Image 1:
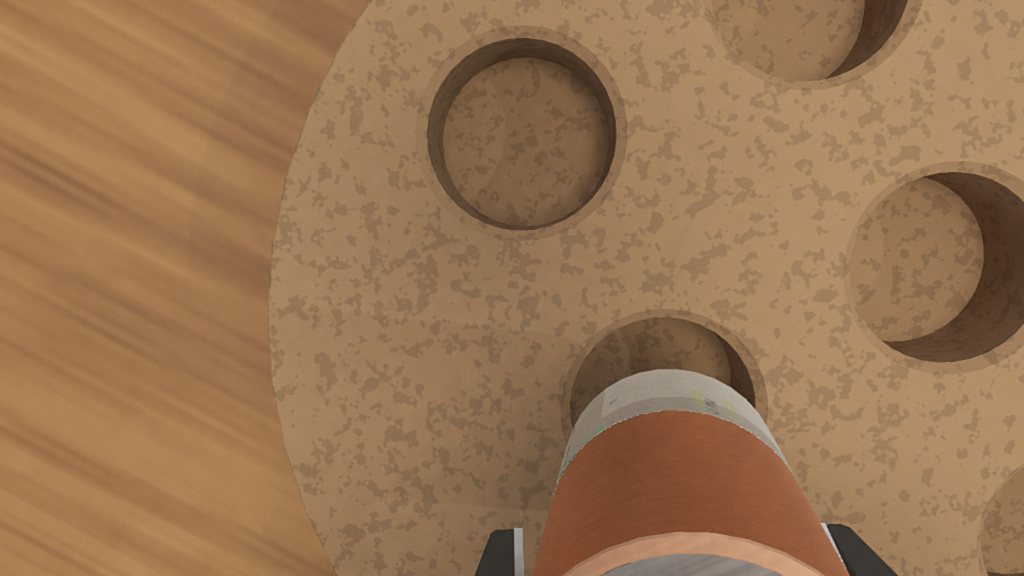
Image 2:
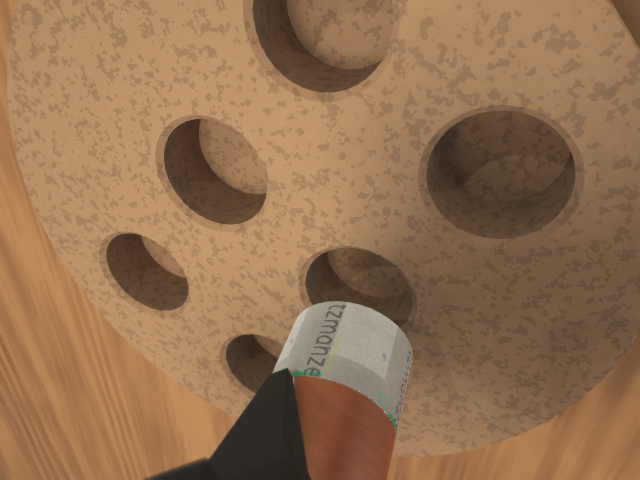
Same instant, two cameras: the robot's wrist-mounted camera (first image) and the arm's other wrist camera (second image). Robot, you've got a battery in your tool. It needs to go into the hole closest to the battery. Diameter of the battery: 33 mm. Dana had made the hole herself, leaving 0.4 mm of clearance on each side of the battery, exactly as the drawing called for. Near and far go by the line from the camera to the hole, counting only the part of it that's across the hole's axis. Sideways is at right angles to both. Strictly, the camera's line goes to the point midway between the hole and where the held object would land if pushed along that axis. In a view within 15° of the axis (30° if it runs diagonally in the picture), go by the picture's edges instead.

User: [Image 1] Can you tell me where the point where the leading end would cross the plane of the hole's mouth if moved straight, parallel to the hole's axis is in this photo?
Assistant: [654, 434]
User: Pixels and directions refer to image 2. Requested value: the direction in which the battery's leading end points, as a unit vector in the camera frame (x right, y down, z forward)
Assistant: [0.29, -0.62, 0.73]
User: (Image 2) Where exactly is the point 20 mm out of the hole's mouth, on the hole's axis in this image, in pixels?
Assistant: [335, 342]
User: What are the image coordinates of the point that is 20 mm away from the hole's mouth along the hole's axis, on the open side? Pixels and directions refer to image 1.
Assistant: [681, 445]
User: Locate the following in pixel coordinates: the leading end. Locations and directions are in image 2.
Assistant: [351, 344]
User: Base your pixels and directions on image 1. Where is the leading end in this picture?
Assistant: [669, 471]
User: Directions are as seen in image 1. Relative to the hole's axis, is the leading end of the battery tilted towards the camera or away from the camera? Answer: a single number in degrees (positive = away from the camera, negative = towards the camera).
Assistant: 3
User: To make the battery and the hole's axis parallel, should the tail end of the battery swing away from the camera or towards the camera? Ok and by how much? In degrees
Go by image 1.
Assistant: away, 3°
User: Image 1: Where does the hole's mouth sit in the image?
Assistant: [663, 410]
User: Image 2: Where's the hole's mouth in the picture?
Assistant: [355, 298]
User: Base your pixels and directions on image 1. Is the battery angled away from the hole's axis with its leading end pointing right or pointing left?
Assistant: right
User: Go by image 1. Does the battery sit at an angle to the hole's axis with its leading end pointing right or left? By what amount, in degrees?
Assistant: right, 5°
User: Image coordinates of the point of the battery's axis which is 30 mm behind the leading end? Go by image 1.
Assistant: [679, 557]
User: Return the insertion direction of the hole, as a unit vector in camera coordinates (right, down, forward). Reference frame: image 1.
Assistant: [0.05, -0.12, 0.99]
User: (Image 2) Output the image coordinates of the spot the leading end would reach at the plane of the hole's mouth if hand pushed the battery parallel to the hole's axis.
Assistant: [370, 300]
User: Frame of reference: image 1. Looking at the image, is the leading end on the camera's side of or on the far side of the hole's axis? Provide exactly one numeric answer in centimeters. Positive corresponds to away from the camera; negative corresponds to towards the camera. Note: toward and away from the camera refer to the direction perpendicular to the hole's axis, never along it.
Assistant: 0.33
